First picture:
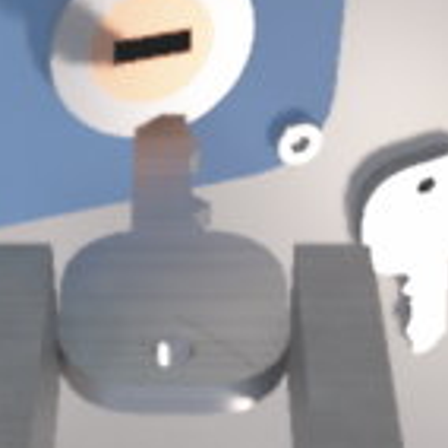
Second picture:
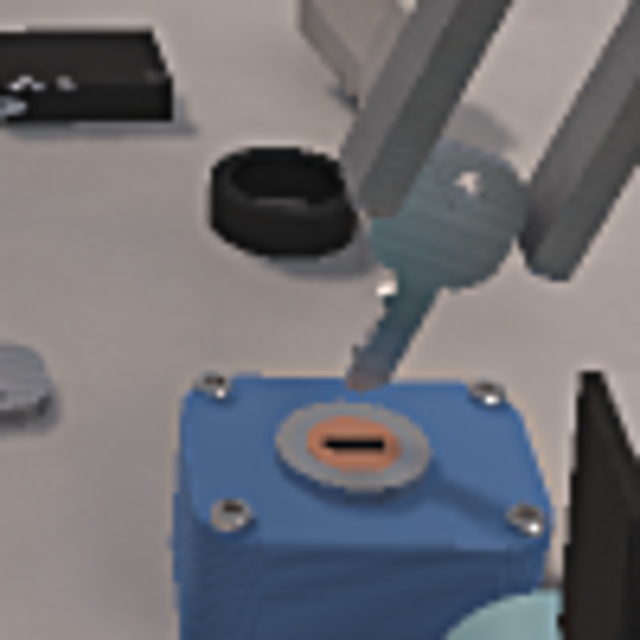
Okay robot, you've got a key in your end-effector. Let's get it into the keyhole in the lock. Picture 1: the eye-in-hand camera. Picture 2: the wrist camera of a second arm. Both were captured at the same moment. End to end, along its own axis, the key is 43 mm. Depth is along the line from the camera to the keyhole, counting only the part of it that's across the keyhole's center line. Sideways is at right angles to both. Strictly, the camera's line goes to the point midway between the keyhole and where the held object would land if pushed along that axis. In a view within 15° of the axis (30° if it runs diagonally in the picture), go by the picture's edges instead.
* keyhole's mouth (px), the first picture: [153, 46]
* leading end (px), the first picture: [174, 122]
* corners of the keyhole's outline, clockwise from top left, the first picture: [113, 40], [192, 26], [192, 52], [113, 66]
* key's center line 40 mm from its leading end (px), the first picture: [173, 373]
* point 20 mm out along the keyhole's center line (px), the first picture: [214, 145]
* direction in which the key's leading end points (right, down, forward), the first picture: [0.00, -0.68, 0.73]
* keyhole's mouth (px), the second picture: [353, 444]
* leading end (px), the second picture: [352, 385]
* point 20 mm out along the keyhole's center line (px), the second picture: [368, 333]
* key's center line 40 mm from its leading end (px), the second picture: [470, 173]
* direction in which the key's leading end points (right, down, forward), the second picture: [-0.42, 0.74, 0.52]
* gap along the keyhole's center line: 6.9 mm
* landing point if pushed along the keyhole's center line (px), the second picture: [347, 423]
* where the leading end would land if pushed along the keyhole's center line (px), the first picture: [155, 89]
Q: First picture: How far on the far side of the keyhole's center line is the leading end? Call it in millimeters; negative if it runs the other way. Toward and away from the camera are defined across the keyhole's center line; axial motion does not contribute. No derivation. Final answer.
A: 5.3
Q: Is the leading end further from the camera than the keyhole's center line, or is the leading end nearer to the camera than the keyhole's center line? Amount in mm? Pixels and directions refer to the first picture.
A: further, 5.3 mm
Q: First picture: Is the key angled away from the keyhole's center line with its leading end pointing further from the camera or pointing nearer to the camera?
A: further
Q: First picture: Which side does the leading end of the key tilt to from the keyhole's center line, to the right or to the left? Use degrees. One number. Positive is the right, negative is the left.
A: 17
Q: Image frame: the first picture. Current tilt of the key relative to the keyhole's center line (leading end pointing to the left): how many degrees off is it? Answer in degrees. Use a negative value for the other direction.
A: -17
